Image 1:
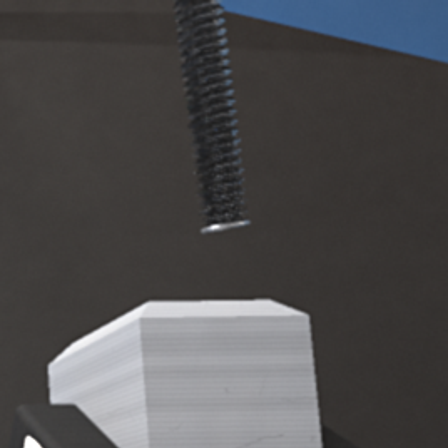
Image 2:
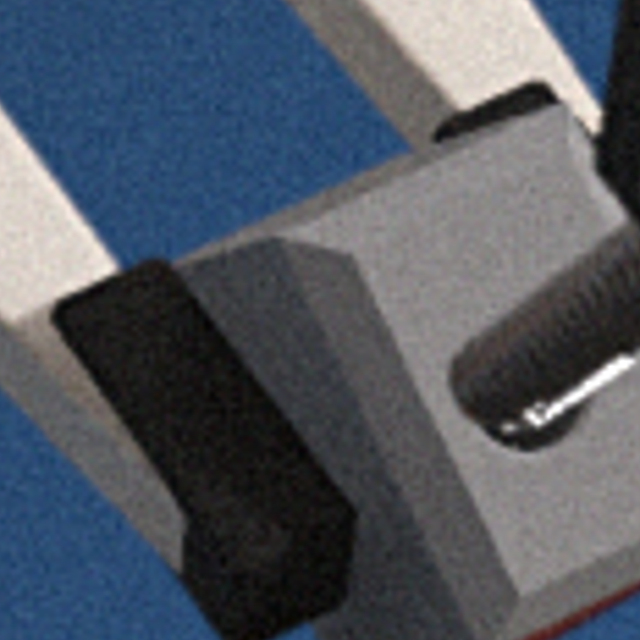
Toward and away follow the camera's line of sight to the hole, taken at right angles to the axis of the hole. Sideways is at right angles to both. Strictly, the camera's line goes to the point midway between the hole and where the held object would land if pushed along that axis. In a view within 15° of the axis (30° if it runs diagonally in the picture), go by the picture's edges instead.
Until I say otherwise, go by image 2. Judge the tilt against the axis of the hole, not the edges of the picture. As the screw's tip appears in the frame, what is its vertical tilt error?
Tip tilted down
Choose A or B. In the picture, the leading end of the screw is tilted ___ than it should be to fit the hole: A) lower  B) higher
A
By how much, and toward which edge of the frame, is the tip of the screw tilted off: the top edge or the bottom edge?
15° toward the bottom edge
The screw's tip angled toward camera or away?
toward
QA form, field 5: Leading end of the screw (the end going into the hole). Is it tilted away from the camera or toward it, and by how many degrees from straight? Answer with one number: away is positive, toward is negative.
-6°
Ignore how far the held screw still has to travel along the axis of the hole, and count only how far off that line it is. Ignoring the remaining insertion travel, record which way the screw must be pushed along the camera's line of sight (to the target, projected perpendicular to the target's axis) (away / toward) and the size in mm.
Away, 6.2 mm
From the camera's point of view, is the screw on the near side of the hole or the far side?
The near side.
